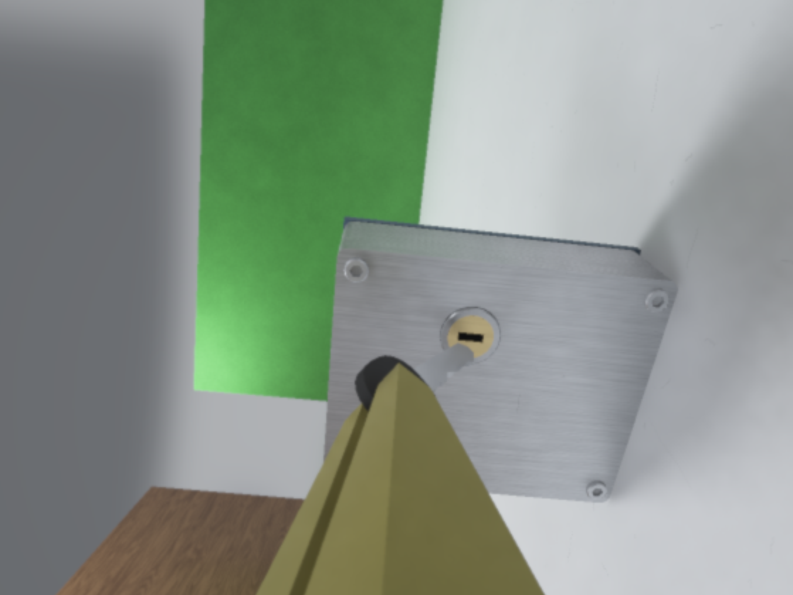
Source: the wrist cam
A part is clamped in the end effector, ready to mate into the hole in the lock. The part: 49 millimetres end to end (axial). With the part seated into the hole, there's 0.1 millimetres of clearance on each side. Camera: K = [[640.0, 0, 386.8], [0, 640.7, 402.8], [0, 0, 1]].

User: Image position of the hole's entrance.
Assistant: (470, 337)
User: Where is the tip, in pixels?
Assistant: (468, 352)
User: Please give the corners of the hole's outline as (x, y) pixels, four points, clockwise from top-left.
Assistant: (458, 331), (484, 334), (482, 342), (457, 340)
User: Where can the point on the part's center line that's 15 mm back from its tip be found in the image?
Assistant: (444, 367)
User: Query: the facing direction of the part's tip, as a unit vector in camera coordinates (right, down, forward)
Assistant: [0.50, -0.32, 0.81]
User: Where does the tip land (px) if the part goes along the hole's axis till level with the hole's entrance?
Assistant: (464, 338)
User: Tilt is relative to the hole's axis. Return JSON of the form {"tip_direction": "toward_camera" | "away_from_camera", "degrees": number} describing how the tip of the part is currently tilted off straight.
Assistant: {"tip_direction": "away_from_camera", "degrees": 16}
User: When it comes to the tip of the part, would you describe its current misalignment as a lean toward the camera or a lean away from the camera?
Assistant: Away
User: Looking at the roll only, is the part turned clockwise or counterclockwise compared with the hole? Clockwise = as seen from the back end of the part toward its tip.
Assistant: Clockwise
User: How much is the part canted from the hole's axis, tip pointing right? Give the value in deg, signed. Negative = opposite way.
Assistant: +26
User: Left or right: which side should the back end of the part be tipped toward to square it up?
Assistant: Right
